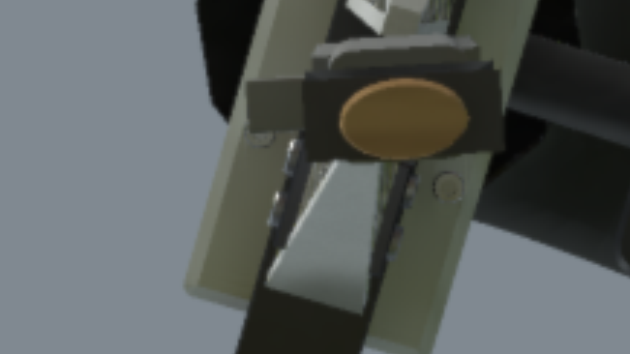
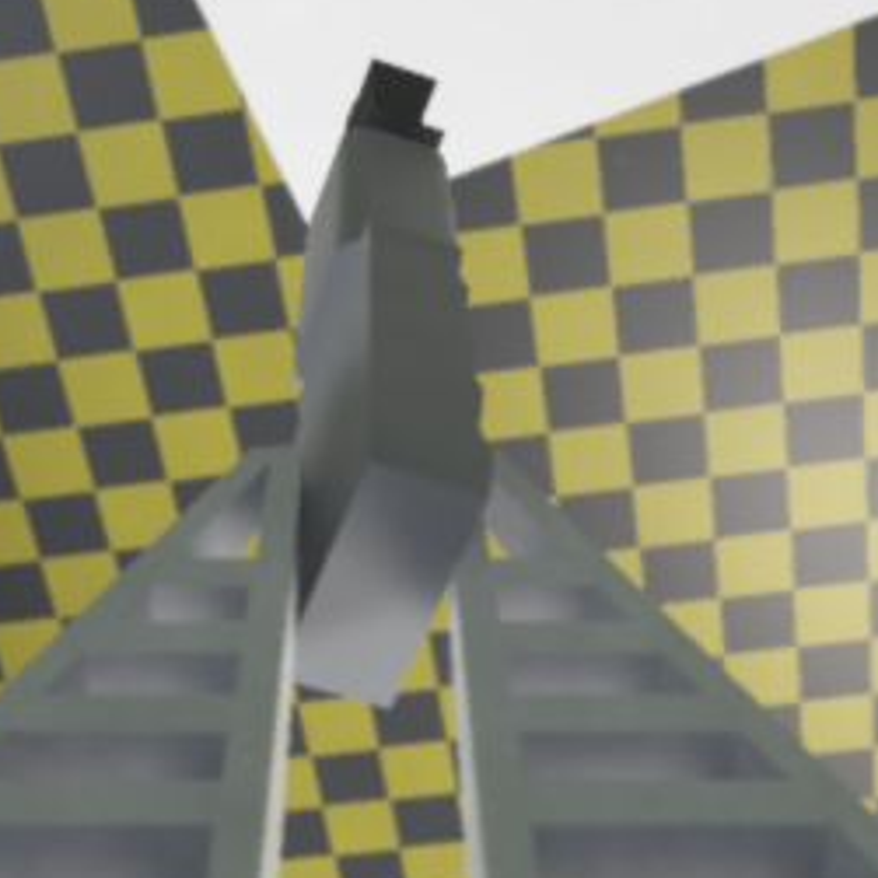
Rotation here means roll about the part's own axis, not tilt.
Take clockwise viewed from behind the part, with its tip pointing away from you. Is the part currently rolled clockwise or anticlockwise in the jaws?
Clockwise
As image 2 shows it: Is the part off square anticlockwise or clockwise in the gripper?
Clockwise
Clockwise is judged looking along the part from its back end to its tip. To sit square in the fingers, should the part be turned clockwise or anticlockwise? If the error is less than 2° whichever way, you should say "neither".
Anticlockwise
